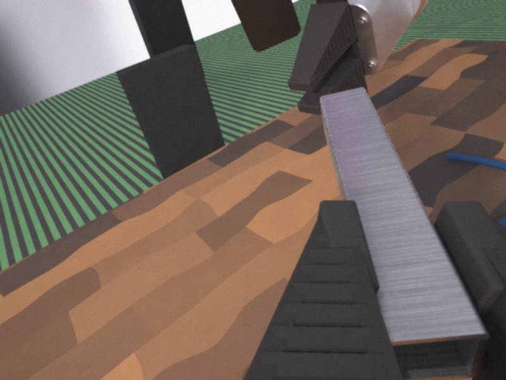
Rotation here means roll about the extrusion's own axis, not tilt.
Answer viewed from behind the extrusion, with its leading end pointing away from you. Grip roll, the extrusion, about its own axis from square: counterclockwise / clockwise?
counterclockwise

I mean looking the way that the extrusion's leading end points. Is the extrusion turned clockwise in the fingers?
no

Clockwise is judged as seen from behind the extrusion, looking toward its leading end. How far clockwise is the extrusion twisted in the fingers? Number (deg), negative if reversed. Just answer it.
-14

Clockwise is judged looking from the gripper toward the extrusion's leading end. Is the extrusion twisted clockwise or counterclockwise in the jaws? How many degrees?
14° counterclockwise
